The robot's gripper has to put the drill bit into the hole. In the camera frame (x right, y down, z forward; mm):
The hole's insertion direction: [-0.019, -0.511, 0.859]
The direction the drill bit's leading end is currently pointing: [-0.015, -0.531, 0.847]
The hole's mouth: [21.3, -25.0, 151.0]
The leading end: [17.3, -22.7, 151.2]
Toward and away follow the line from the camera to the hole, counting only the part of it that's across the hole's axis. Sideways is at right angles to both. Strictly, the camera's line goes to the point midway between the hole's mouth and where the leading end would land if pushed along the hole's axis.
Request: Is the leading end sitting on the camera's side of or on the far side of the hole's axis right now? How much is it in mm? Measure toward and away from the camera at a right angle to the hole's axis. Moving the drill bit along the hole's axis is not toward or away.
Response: 0.5 mm to the far side
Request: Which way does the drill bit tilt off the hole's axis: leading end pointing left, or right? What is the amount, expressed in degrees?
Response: 1° right
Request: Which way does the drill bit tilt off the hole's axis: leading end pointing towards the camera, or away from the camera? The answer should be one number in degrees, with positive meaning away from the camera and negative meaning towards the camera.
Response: -1
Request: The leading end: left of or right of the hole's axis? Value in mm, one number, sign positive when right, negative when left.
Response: -4.5
